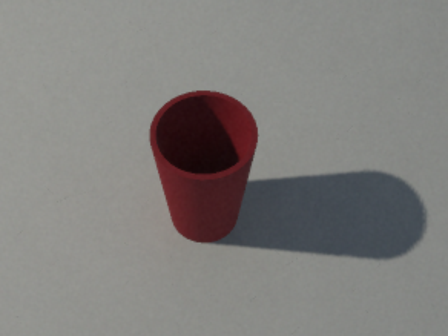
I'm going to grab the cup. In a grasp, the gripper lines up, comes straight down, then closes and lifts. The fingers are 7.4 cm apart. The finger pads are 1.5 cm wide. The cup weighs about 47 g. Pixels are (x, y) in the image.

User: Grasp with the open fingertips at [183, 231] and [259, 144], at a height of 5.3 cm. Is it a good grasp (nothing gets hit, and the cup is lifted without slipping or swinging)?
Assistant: Yes
